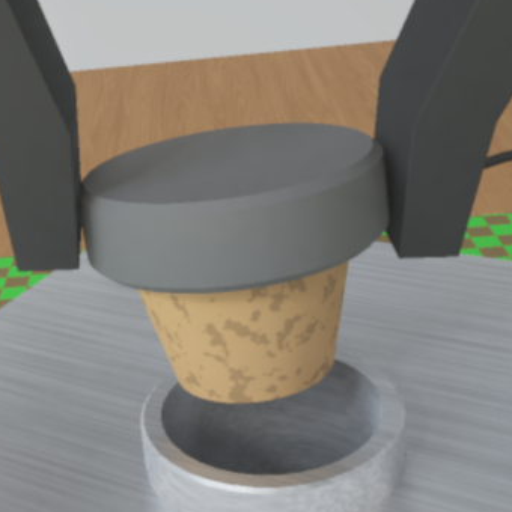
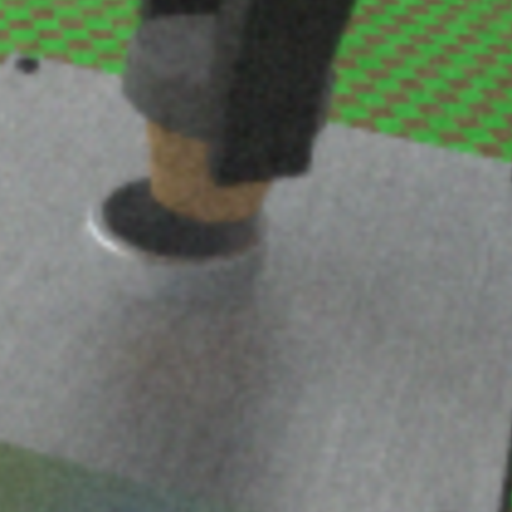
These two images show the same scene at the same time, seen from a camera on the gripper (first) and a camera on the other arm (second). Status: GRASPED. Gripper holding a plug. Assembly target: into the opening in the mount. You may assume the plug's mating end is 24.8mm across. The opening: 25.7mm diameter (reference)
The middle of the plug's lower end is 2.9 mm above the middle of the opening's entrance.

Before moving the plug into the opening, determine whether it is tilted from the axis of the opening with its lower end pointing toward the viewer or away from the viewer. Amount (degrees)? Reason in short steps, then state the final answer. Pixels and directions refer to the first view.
If it were straight, the plug would be seen about 59° from end-on
It's seen about 64° from end-on
Its top leans 64 - 59 = 5° away from the viewer, so its lower end points toward the viewer
Answer: toward, 5 degrees
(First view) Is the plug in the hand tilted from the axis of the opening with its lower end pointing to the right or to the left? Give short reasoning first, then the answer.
Lower end at (254, 364)
20 mm back along its center line: (232, 206)
If it were straight, that would be at (242, 211)
The difference has a component of 10.3 px to the left
At about 8.85 px/mm, that's 10.3 / 8.85 = 1.2 mm
Its top leans asin(1.2 / 20) = 3° that way, so its lower end points to the right
Answer: right
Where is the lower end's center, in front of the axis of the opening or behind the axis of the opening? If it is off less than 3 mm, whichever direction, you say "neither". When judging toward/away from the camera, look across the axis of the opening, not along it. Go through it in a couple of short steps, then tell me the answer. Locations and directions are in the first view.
The first view: lower end at (254, 364), opening at (270, 406)
The second view: lower end at (206, 194), opening at (179, 215)
Let g be the gap along the axis, d the offset away from the first view's camera, and s the offset to the right in the first view
s ≈ -1.5 mm
In the first view it looks 4.9 mm out along the axis: 0.83 g + 0.55 d = 4.9
In the second view it looks 4.1 mm across the axis (right is positive): 0.97 d + 0.24 s = 4.1
Solving: g = 2.9 mm, d = 4.6 mm
Answer: behind
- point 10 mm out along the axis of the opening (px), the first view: (264, 331)
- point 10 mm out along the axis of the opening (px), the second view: (184, 161)
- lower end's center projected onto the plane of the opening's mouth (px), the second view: (204, 209)
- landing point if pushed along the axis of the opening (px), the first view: (256, 385)
